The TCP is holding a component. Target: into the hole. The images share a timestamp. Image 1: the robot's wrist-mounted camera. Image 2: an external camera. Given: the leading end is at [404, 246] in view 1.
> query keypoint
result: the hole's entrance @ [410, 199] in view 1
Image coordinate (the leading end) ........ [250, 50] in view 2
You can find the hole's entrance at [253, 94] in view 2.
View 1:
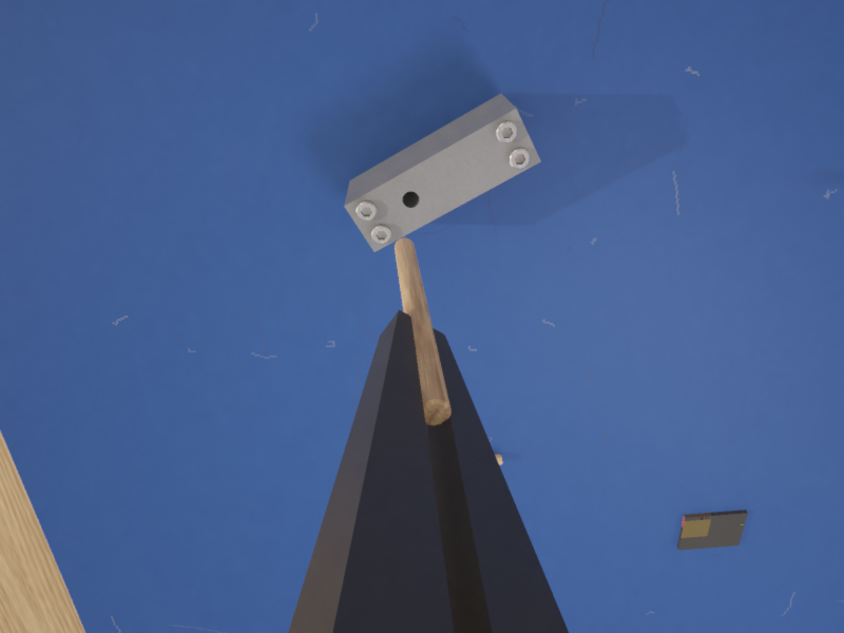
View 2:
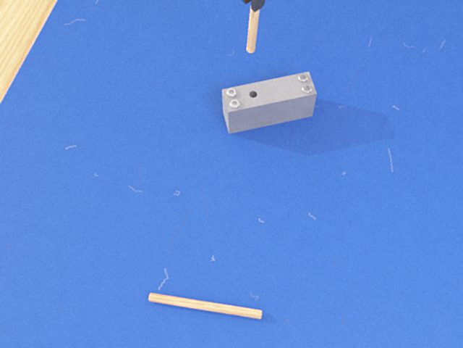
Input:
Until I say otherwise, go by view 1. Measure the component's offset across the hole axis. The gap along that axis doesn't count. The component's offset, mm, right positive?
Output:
-2.7 mm
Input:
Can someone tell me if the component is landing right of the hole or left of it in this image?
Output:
It's landing left of it.
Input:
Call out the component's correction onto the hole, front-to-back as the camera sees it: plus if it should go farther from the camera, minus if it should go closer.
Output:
+2.1 mm
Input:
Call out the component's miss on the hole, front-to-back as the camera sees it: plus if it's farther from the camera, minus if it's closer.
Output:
-2.1 mm
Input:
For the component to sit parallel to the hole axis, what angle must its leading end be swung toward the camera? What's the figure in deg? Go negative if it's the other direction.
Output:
+1
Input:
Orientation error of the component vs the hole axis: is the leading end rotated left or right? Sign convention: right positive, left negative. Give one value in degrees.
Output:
-3
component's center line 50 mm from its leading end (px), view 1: [423, 350]
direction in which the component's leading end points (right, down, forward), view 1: [-0.09, -0.45, 0.89]
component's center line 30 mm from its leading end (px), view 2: [254, 15]
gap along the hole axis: 42.7 mm
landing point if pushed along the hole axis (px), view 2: [249, 90]
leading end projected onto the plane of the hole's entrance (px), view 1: [401, 193]
